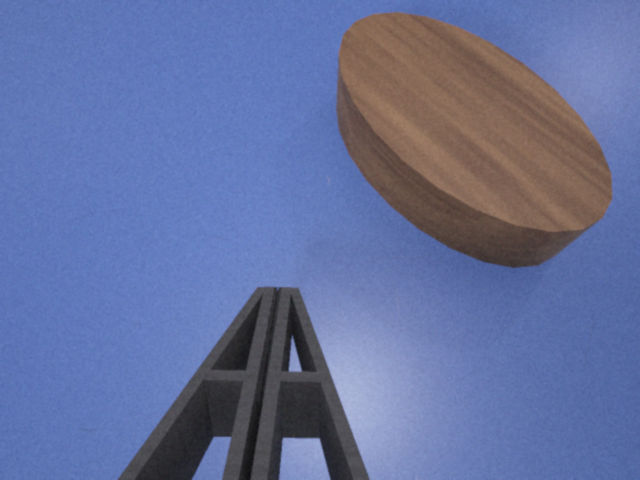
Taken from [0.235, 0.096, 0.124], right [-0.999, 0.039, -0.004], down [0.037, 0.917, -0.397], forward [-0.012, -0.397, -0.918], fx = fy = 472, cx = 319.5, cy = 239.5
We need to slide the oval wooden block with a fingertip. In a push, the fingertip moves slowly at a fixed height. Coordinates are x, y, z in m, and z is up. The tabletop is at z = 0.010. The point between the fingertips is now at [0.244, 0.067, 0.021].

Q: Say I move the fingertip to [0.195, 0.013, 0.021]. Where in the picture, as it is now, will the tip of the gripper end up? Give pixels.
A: [456, 105]

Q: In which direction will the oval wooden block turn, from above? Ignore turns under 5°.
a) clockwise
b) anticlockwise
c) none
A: a

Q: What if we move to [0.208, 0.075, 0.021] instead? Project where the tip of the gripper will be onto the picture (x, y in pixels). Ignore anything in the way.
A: [442, 336]
